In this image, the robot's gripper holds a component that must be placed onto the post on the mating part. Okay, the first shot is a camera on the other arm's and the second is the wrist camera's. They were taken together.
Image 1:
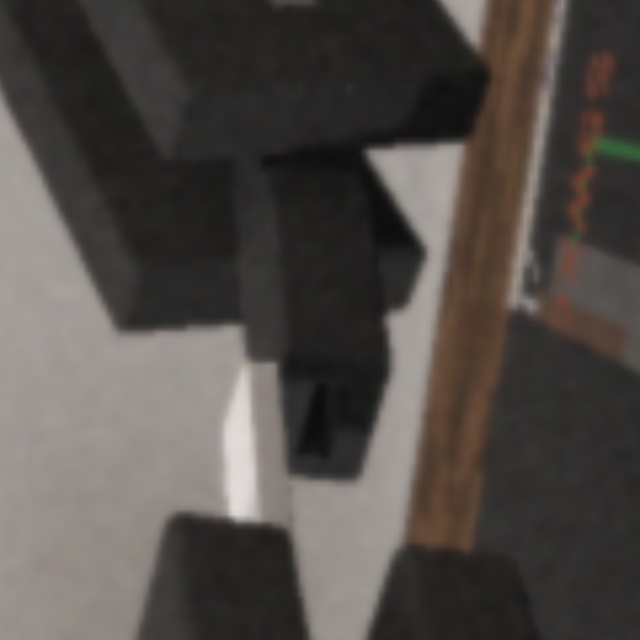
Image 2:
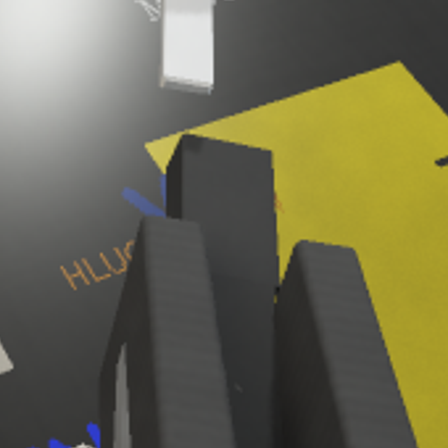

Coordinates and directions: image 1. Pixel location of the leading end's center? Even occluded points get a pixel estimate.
(322, 421)

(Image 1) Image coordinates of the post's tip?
(250, 394)

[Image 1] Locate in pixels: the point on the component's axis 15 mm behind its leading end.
(304, 260)

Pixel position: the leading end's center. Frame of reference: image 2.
(218, 158)

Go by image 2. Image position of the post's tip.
(186, 87)

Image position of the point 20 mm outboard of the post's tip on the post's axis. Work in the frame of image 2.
(186, 237)

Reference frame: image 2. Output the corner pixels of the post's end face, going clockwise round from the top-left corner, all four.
(163, 77), (214, 85), (209, 97), (159, 89)

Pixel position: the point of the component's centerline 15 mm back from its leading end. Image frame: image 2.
(221, 271)

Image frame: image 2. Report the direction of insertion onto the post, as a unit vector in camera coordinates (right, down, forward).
[0.11, -0.74, 0.67]

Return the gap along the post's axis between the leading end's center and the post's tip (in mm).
4.1 mm

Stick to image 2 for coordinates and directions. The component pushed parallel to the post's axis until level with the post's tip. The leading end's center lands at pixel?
(218, 129)

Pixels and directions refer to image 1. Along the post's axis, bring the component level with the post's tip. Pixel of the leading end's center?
(328, 470)

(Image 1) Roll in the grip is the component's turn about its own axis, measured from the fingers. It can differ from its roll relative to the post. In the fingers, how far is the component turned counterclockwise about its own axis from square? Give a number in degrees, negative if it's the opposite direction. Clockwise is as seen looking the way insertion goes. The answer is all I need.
-3

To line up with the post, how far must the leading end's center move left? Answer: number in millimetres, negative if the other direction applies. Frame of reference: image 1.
+4.0

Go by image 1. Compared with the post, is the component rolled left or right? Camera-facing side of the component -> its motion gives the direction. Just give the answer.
Left

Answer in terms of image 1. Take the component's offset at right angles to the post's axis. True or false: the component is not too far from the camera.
False

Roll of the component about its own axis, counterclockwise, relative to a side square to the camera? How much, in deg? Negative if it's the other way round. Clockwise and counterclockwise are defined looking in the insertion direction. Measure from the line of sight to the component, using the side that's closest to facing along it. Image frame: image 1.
+16

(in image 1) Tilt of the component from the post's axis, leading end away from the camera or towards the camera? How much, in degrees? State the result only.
0°
